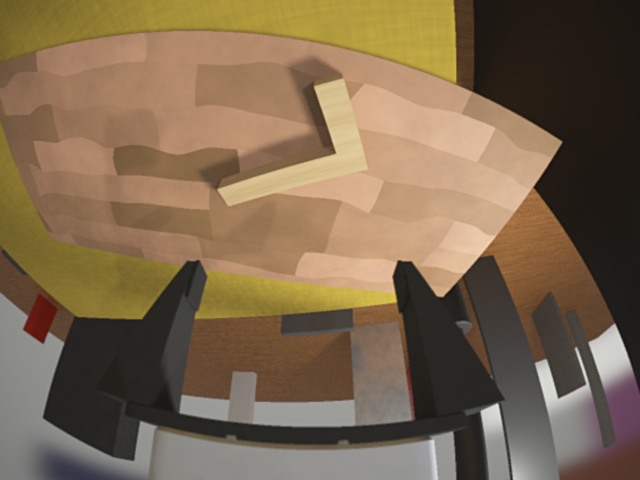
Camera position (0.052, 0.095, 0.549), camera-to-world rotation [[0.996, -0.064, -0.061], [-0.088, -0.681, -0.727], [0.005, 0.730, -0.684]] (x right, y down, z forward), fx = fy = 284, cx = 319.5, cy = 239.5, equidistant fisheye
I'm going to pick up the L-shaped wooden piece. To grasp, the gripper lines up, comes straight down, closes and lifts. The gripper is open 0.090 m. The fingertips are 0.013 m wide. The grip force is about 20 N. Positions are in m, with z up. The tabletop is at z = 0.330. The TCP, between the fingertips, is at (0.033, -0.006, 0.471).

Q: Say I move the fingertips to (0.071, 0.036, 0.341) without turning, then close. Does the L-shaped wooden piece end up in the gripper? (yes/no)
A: yes
